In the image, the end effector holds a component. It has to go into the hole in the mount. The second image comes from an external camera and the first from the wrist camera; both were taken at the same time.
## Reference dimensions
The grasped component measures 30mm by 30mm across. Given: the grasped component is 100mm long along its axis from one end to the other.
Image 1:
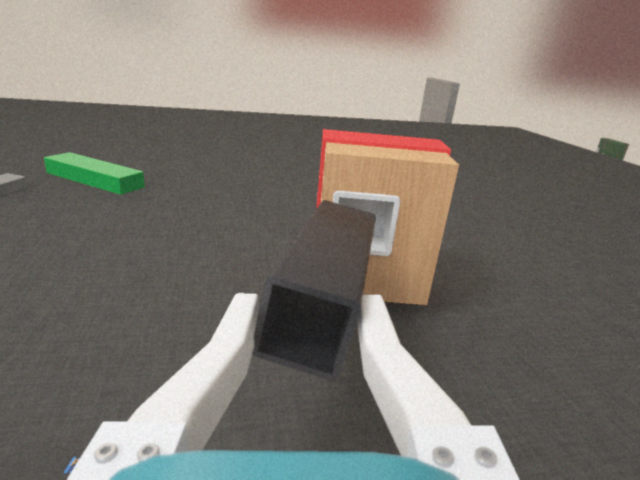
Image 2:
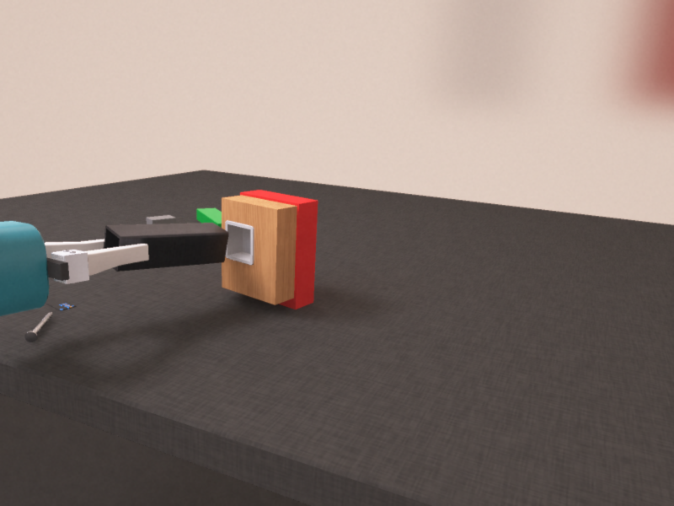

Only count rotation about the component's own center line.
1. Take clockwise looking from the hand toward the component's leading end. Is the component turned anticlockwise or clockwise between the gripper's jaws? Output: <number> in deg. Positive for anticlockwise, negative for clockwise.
-13.5
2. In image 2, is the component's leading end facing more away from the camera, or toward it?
Away
